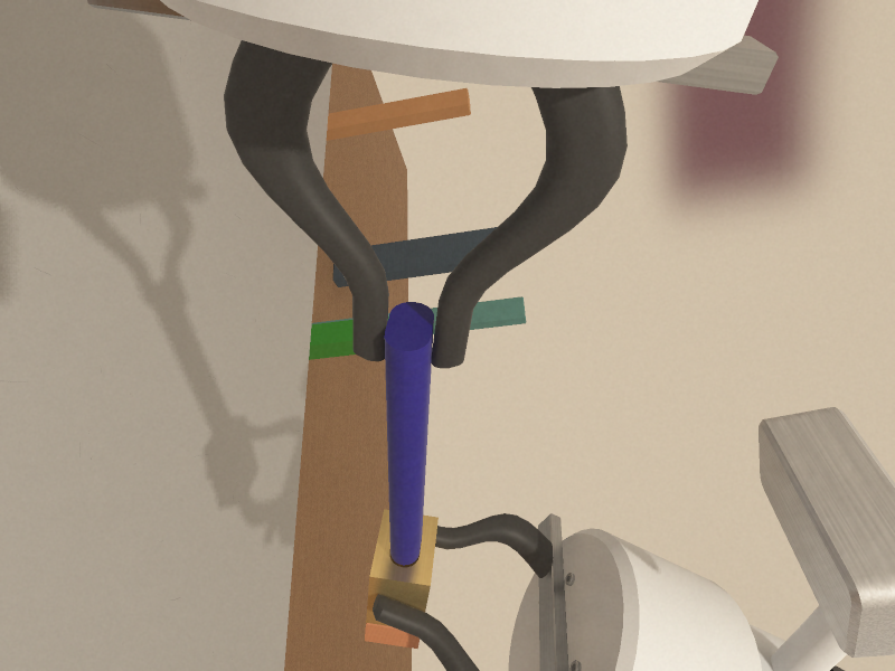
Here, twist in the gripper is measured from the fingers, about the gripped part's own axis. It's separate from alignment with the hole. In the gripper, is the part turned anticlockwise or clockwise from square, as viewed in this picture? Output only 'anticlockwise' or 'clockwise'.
clockwise
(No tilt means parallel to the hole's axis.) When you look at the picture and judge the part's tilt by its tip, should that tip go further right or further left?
The tip should go further left.
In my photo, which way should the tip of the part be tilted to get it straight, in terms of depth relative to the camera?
Toward the camera
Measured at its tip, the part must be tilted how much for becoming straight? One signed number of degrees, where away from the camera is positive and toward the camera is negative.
-7.4°
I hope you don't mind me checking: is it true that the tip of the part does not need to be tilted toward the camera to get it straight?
No
